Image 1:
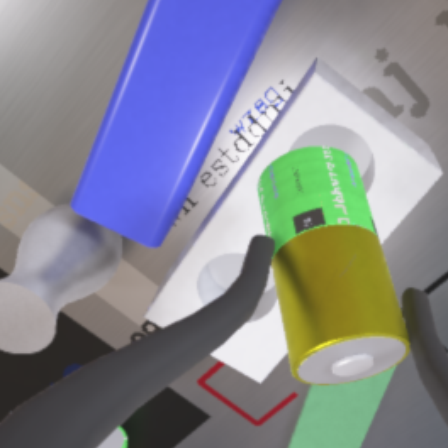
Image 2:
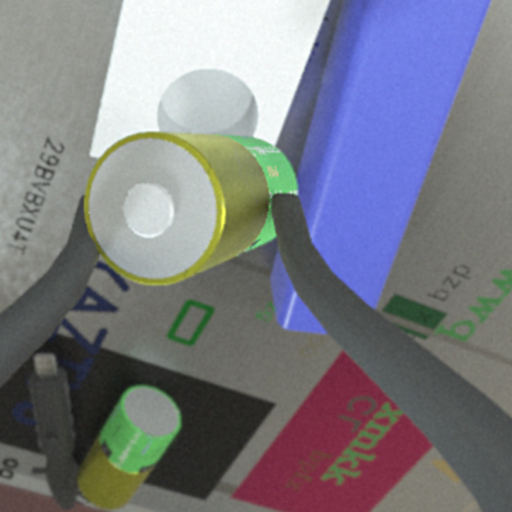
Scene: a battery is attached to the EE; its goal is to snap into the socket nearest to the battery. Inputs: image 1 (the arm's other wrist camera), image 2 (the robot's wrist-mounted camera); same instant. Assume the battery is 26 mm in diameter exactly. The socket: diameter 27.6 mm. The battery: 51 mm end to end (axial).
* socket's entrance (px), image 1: (330, 169)
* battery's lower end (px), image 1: (308, 181)
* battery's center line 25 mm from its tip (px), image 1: (328, 264)
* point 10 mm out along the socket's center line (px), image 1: (330, 180)
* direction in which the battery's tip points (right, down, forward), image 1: [-0.21, -0.86, 0.47]
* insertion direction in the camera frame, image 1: [-0.01, -0.49, 0.87]
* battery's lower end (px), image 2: (243, 191)
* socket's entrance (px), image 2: (207, 117)
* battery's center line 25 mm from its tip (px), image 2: (204, 199)
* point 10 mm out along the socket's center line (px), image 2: (208, 133)
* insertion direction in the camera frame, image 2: [0.00, -0.54, 0.84]
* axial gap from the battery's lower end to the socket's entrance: 32 mm
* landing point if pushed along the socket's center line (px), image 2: (235, 133)
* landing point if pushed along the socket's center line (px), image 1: (312, 146)
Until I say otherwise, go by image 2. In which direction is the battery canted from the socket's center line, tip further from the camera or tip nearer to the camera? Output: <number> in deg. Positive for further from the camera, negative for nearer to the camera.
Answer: 28.2
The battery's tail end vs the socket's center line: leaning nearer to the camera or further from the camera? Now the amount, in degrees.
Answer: 28.2° nearer
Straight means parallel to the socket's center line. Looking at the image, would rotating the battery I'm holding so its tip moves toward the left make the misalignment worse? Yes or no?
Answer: No
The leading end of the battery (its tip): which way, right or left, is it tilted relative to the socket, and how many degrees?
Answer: Right, 19.5°
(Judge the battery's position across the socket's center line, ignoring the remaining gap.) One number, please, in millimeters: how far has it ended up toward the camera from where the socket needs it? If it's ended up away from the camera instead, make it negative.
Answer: -6 mm
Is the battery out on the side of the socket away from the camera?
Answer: Yes
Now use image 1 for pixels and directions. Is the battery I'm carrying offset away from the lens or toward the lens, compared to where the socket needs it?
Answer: It's offset toward the lens.
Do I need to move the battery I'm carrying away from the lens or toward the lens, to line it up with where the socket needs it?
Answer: I need to move it away from the lens.
